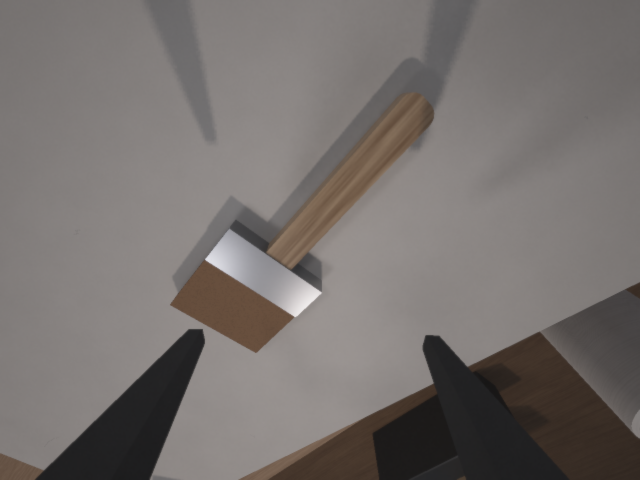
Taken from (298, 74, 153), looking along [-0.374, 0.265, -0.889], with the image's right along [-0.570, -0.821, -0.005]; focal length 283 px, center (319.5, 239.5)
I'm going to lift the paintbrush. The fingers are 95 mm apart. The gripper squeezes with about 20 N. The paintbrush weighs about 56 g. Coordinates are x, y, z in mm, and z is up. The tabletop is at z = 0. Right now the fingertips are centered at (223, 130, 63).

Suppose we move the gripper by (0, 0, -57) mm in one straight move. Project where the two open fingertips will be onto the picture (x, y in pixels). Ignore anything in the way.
(238, 264) and (394, 269)

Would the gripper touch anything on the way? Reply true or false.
true
